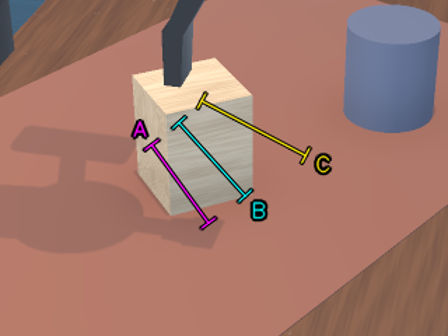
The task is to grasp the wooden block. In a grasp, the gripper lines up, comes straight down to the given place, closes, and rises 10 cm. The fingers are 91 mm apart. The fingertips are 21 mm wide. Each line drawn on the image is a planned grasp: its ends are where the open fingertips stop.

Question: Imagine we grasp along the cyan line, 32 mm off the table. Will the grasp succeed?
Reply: No
